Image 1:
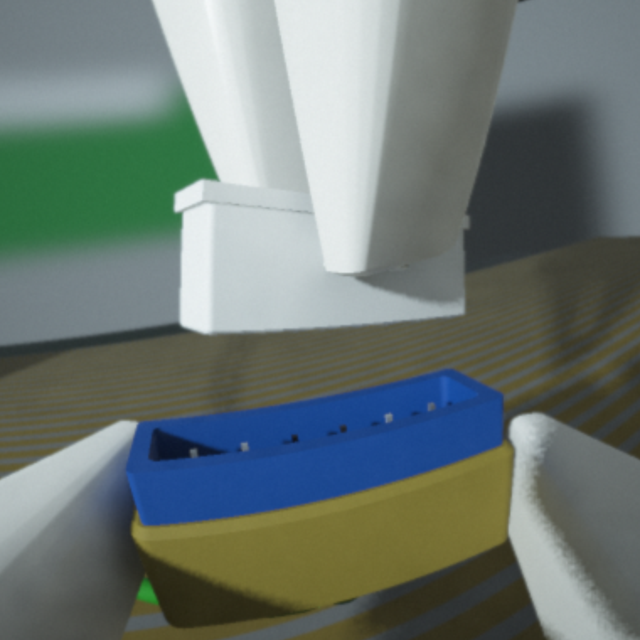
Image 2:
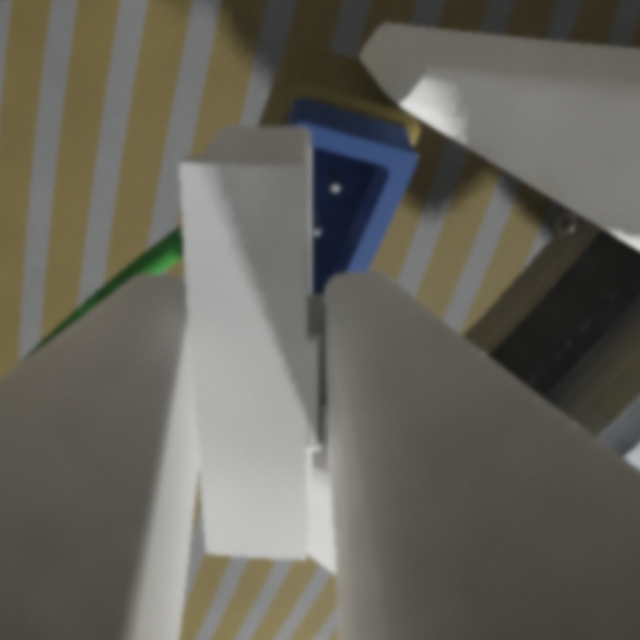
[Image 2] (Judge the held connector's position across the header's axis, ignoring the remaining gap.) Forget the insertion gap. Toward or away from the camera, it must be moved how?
Away from the camera
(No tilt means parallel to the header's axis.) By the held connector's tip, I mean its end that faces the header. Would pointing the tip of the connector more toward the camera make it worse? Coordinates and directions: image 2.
No
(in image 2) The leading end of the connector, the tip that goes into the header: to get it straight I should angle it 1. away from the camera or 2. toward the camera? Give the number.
2
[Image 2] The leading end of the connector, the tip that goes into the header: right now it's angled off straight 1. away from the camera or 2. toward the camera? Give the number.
1
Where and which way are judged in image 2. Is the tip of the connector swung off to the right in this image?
Yes.
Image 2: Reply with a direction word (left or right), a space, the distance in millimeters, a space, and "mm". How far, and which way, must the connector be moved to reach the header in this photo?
right 2 mm
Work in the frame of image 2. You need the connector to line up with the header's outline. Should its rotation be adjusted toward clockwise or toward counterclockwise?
It should be adjusted toward clockwise.
